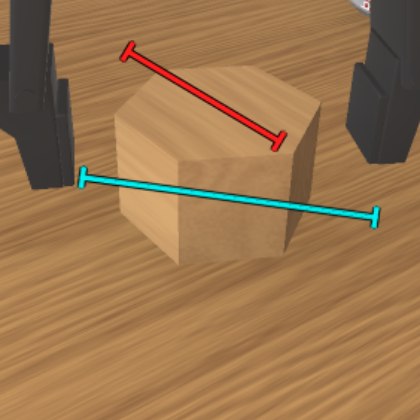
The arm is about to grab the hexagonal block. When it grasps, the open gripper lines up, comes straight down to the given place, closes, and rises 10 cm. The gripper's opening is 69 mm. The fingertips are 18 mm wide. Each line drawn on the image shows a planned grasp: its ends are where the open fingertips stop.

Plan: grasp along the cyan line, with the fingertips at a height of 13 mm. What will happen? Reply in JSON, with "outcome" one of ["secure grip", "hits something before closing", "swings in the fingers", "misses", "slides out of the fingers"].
{"outcome": "secure grip"}
